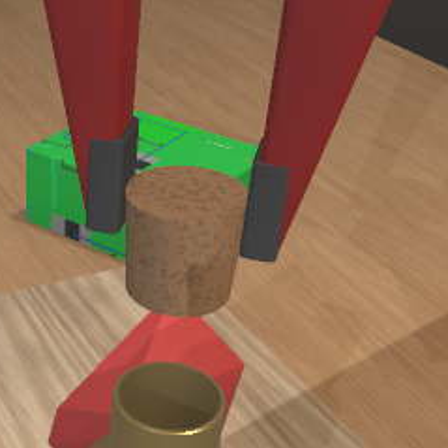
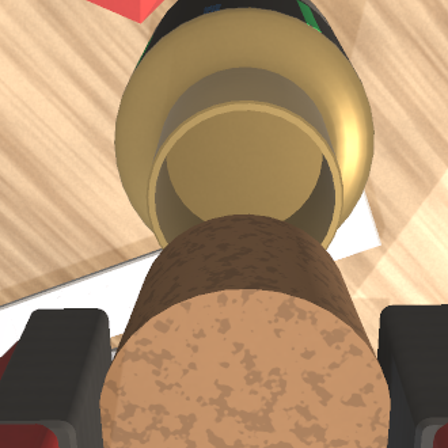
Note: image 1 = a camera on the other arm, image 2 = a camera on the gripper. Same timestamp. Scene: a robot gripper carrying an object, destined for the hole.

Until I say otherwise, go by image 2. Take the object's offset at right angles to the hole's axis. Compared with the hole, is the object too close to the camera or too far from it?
Too far
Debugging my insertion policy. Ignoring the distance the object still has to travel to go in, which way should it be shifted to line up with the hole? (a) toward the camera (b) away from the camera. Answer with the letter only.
a
